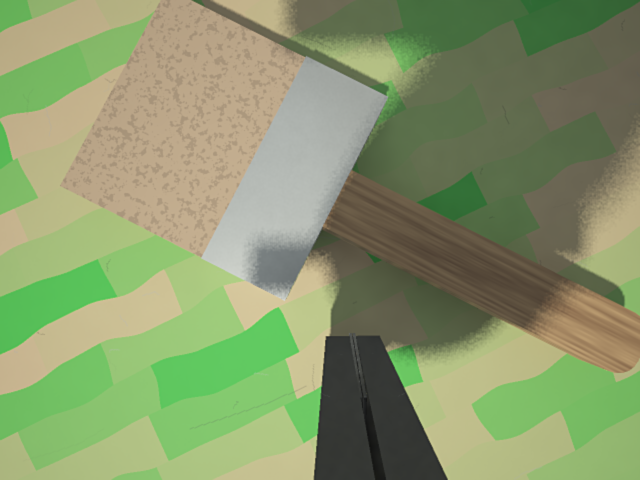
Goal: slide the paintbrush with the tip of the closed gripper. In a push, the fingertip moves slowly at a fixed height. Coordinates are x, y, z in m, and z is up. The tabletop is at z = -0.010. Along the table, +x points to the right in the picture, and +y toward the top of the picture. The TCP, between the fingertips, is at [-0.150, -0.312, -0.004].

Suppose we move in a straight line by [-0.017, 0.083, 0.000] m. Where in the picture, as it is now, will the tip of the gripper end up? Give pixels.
[295, 72]

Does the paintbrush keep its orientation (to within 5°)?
No.

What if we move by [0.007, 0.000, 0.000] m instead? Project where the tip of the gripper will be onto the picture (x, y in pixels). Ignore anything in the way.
[374, 350]

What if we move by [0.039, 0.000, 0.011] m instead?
[503, 359]

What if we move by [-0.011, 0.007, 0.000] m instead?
[312, 325]
